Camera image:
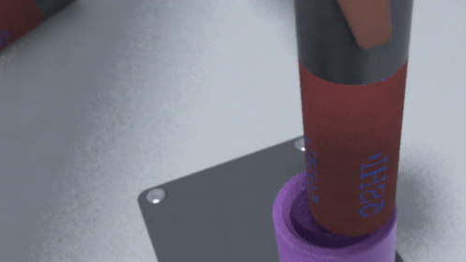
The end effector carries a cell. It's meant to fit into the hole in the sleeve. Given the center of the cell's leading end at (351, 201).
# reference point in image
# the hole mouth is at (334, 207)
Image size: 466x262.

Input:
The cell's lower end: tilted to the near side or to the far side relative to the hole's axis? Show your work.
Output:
Lower end at (351, 201)
30 mm back along its center line: (352, 98)
If it were straight, that would be at (349, 90)
The difference has a component of 8.1 px to the near side
At about 3.49 px/mm, that's 8.1 / 3.49 = 2.3 mm
Its top leans asin(2.3 / 30) = 4° that way, so its lower end points to the far side
So: Far side

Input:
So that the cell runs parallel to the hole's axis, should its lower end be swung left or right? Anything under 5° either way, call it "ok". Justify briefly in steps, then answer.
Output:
Lower end at (351, 201)
30 mm back along its center line: (352, 98)
If it were straight, that would be at (349, 90)
The difference has a component of 2.7 px right
At about 5.6 px/mm, that's 2.7 / 5.6 = 0.5 mm
Its top leans asin(0.5 / 30) = 1° that way, so its lower end points left
So: ok
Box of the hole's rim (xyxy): [289, 174, 379, 243]
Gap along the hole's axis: 1.5 mm
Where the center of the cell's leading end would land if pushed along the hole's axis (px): (351, 206)
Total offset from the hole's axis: 3.7 mm
